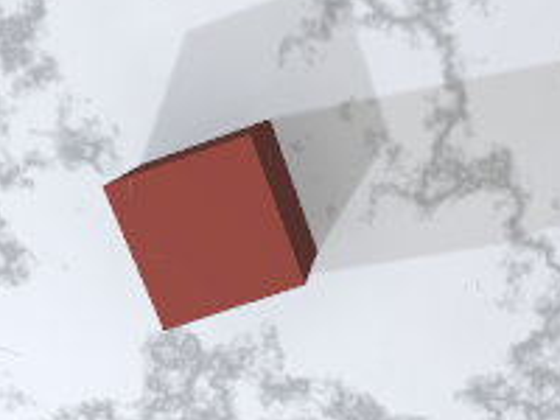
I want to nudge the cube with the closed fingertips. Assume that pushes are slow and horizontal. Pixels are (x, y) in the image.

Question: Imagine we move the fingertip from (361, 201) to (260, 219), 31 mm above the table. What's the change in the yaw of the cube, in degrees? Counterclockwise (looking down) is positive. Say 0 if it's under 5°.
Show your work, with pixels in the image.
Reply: In the image, it goes mostly left.
The center of mass is at (218, 221). Projected to the push's height, it's at (212, 228).
The push's line passes through the center of mass.
Pushing left, through the center of mass, slides it with almost no turn.
Answer: 0
